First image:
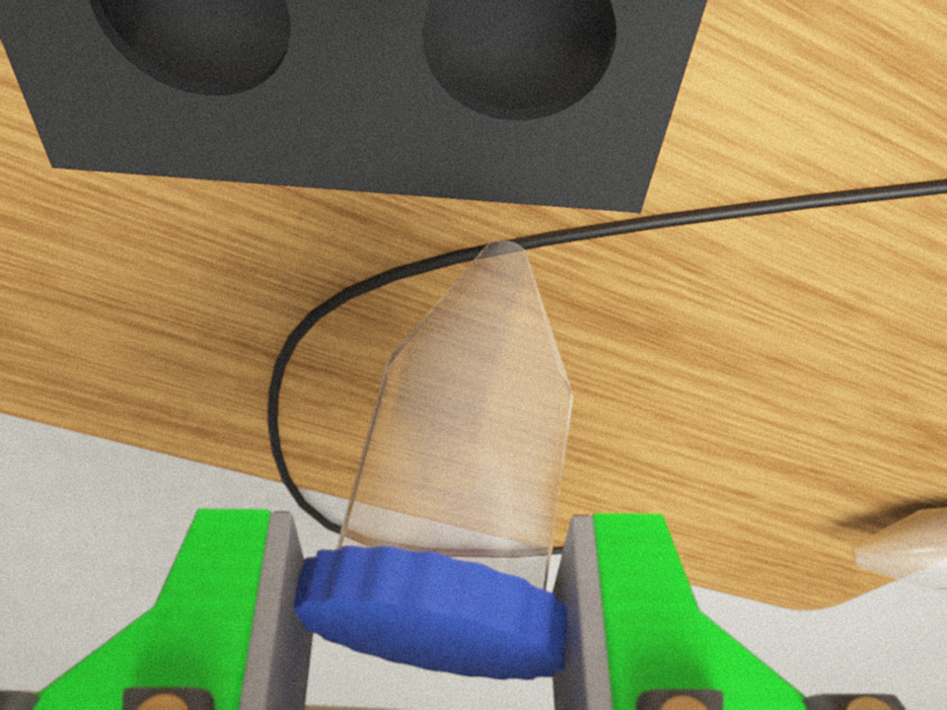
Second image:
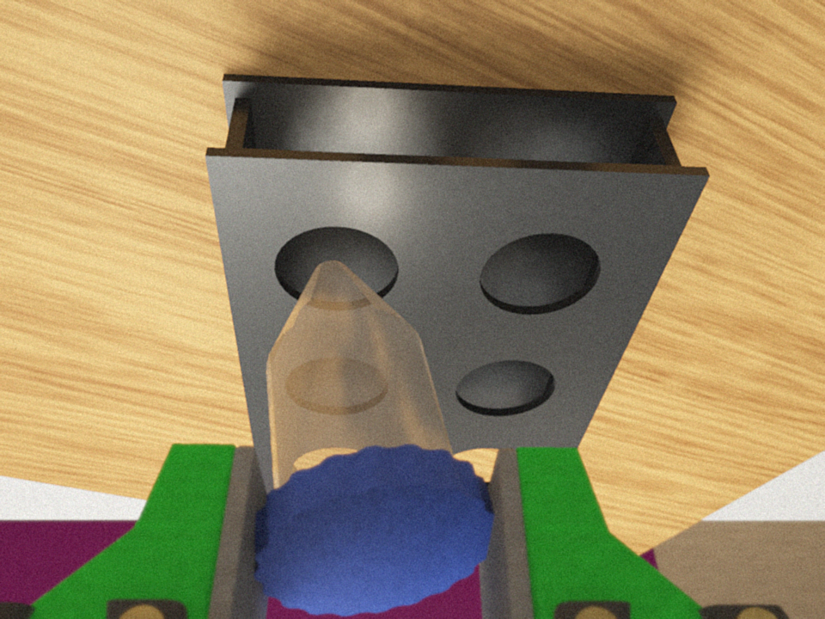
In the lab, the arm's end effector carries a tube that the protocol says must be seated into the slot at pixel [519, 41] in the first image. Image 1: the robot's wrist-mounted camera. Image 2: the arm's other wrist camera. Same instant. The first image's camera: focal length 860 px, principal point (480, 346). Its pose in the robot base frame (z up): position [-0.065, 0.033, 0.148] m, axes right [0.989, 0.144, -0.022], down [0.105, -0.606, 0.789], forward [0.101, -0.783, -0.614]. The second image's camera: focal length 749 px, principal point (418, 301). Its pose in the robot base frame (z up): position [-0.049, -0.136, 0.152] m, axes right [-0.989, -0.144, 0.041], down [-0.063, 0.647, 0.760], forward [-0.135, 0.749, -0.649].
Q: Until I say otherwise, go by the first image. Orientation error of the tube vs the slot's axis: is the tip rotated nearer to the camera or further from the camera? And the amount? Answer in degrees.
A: Nearer, 6°

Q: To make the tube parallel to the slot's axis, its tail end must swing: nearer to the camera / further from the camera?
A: Nearer

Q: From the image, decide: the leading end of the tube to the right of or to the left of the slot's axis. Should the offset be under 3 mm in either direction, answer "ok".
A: ok

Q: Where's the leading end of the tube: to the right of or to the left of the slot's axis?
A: Left

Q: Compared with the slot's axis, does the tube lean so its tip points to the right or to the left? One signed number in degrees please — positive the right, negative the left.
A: 9

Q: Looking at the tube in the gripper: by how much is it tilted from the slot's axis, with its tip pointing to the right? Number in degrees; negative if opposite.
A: 9

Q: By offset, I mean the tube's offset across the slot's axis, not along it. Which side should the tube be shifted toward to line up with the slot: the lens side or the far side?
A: the lens side

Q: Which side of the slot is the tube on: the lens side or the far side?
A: the far side

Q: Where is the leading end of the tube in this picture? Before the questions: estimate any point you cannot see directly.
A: (505, 253)

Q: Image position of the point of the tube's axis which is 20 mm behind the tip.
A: (478, 386)

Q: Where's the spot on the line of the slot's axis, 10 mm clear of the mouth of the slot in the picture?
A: (519, 89)

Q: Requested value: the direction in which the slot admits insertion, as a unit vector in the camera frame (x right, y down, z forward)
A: [0.02, -0.79, 0.61]

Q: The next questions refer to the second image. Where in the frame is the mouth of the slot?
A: (336, 271)

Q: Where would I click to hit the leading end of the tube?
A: (330, 273)

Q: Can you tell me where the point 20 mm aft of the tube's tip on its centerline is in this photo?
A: (346, 364)

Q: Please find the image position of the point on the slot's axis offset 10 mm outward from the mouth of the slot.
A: (335, 310)

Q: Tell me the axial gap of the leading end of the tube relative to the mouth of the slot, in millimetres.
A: 18.5 mm

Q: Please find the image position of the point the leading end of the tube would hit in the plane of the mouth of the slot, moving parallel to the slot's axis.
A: (334, 197)

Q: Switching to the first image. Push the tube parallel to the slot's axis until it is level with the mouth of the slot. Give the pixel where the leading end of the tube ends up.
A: (506, 160)

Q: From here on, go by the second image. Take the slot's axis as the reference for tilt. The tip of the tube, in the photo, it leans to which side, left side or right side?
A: left

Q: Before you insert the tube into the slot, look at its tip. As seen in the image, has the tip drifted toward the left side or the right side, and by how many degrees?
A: The left side, 8 degrees

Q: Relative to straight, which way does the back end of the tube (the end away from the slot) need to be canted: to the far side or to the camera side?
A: Far side

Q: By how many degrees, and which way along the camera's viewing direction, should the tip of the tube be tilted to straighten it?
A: 7° toward the camera
